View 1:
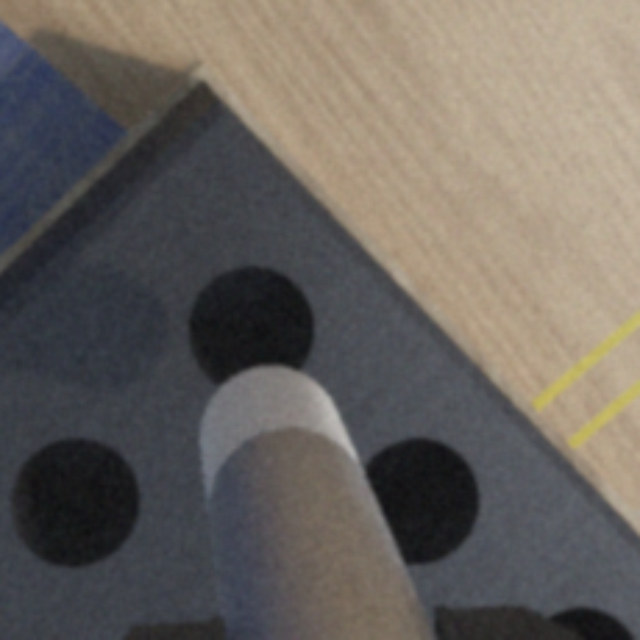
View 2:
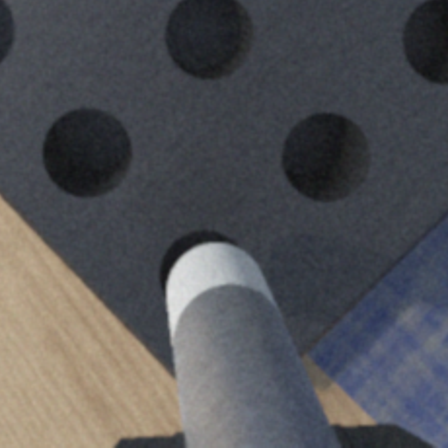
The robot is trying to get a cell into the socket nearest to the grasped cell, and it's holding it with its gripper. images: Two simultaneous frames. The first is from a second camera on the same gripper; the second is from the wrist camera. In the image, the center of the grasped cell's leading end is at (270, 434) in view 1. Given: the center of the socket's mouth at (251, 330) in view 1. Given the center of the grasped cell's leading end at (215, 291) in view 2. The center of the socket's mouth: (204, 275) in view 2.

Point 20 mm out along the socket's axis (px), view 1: (275, 398)
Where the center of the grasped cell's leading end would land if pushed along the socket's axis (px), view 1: (249, 369)

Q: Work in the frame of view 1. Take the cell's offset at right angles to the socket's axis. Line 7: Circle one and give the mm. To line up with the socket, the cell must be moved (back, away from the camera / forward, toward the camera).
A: Forward, toward the camera, 4.5 mm

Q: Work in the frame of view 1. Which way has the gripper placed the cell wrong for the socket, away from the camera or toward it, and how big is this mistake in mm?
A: Away from the camera, 4.5 mm.
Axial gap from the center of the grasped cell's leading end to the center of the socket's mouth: 17.5 mm
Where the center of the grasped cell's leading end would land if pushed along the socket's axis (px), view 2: (205, 247)
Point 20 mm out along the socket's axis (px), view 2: (216, 332)

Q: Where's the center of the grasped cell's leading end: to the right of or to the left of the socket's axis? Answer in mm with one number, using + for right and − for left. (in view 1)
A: -1.7

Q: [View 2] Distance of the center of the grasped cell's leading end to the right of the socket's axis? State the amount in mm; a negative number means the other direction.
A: 1.2

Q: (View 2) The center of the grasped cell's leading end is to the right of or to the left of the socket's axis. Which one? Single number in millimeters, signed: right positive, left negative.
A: 1.2
